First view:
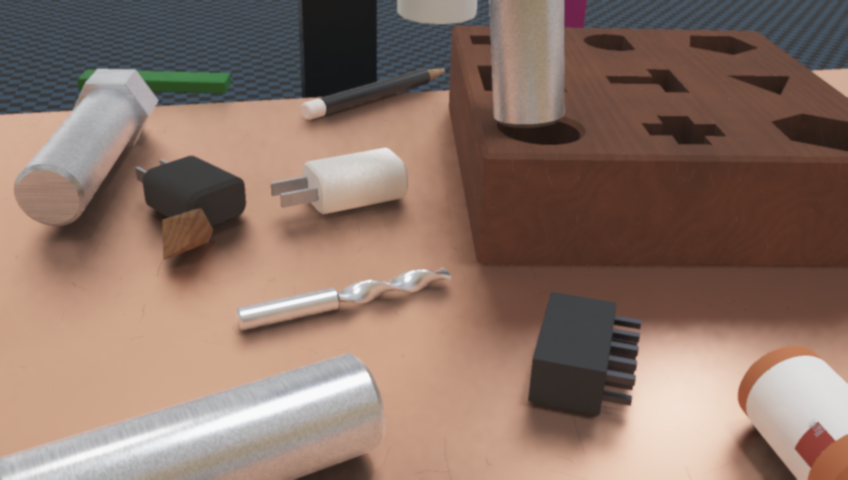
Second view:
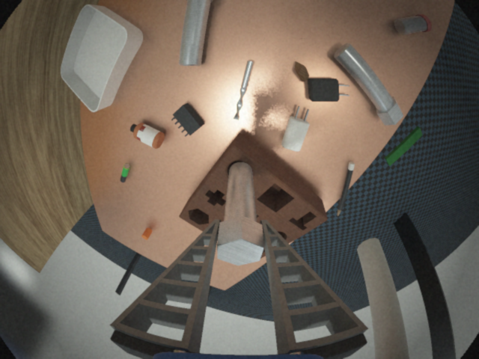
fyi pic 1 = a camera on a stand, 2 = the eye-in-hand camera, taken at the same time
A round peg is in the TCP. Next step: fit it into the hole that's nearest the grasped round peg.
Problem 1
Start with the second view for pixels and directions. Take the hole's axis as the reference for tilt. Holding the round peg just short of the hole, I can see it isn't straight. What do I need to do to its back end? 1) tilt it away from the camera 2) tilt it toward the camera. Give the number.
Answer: 1
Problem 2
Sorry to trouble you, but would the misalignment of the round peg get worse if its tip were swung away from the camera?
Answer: Yes
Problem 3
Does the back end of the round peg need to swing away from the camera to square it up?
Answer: Yes
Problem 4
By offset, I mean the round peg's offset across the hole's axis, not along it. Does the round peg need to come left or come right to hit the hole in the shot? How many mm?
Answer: Left, 1.7 mm
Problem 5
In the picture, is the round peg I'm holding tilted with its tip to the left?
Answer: Yes
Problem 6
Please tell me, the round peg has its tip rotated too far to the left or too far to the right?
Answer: Too far to the left.
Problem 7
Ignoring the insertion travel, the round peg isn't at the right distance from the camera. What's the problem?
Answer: It's too close to the camera.
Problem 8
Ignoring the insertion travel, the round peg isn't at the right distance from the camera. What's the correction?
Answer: Move it farther from the camera.
